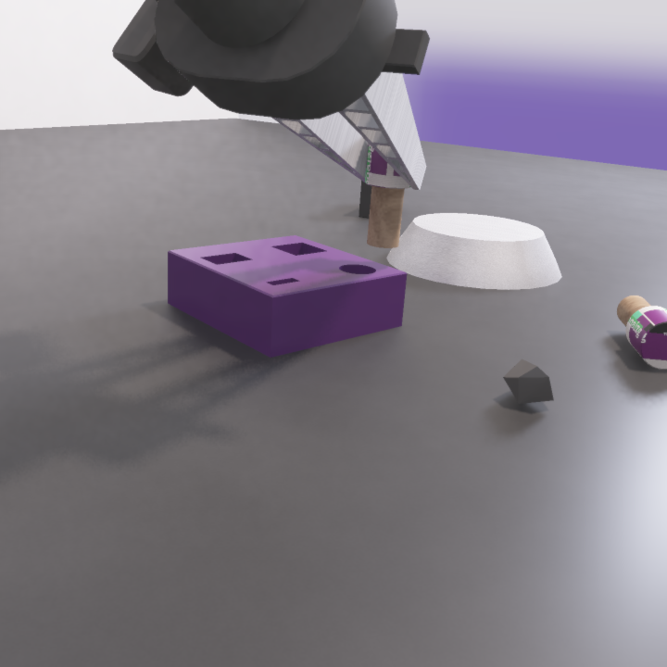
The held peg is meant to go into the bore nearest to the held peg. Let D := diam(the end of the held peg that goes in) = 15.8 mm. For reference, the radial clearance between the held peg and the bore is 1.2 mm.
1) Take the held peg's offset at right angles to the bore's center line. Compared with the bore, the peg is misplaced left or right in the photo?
Right

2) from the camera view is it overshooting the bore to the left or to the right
to the right

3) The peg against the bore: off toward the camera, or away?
away
